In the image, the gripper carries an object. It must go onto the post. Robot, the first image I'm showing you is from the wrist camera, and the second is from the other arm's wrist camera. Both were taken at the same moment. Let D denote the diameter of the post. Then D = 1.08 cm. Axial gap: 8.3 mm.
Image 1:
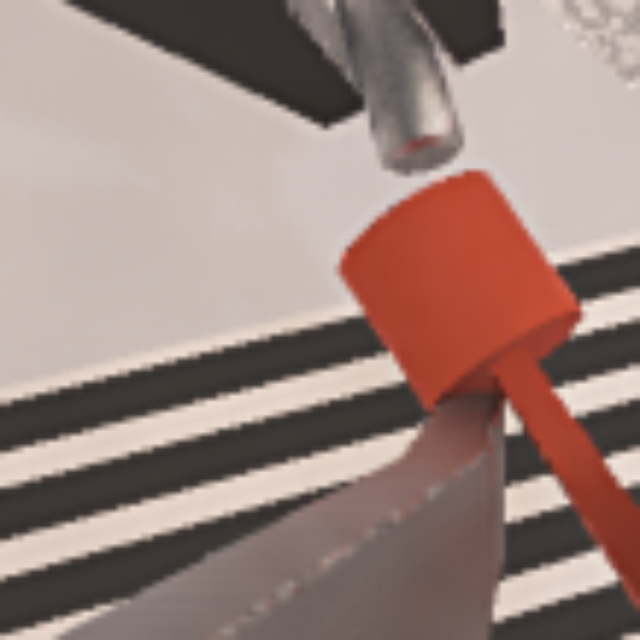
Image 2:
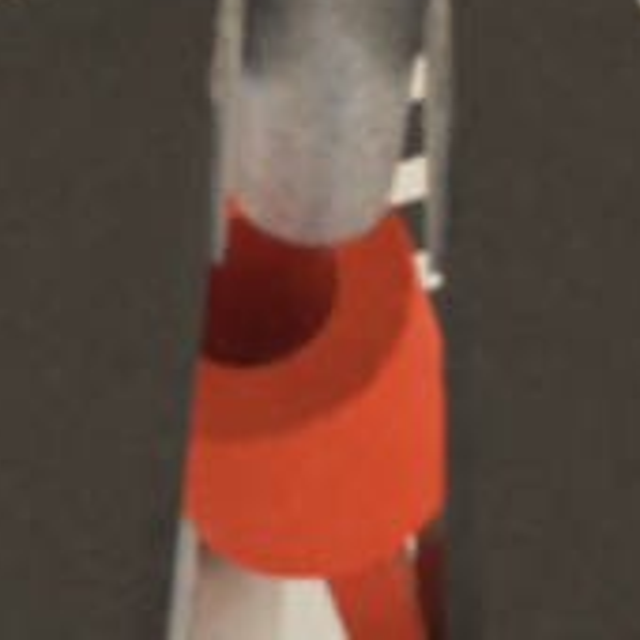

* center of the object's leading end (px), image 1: [414, 224]
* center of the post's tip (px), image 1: [425, 160]
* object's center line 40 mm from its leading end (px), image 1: [599, 500]
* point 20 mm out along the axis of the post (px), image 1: [470, 309]
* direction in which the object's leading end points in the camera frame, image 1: [-0.56, -0.80, 0.21]
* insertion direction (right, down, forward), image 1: [-0.30, -0.92, 0.26]
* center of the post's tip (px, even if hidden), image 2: [309, 184]
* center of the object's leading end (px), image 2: [252, 288]
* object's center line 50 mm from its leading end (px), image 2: [381, 600]
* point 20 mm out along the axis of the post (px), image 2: [285, 353]
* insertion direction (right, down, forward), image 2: [0.06, -0.74, -0.67]
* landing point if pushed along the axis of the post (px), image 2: [261, 214]
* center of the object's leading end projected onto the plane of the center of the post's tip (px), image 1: [396, 162]
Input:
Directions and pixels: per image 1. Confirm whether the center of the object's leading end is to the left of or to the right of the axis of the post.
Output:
left
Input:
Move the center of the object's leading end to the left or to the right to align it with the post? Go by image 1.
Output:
right
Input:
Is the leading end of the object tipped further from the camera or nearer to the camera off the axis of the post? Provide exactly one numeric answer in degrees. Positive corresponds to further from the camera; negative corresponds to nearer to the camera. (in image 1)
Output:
0
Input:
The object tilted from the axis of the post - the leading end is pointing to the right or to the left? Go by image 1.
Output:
left
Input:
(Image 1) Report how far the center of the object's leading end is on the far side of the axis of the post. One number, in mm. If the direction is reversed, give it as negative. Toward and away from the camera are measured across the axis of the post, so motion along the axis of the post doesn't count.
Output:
-1.9
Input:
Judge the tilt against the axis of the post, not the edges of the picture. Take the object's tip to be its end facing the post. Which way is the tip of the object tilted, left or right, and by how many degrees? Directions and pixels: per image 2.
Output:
Left, 16 degrees
